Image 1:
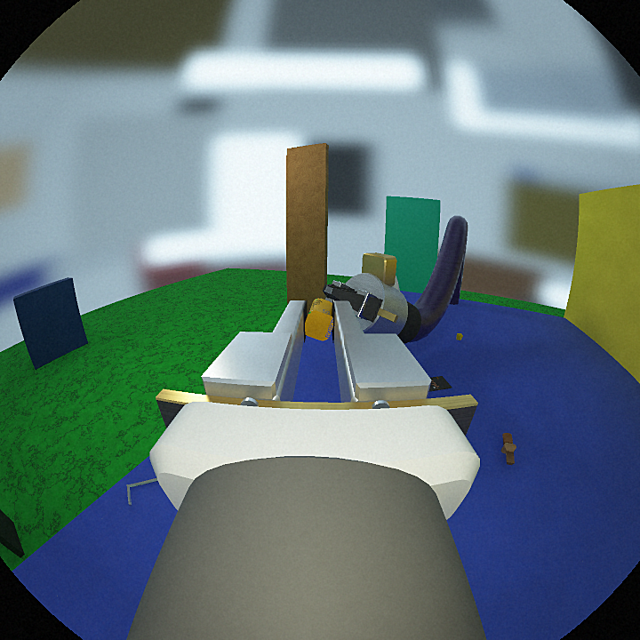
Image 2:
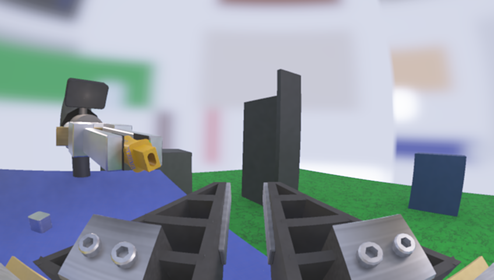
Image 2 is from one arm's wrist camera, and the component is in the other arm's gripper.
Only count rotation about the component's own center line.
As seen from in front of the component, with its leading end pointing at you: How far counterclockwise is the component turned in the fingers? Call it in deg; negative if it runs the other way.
19
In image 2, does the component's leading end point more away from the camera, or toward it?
toward
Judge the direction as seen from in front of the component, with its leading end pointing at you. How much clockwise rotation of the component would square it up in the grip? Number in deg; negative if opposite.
19
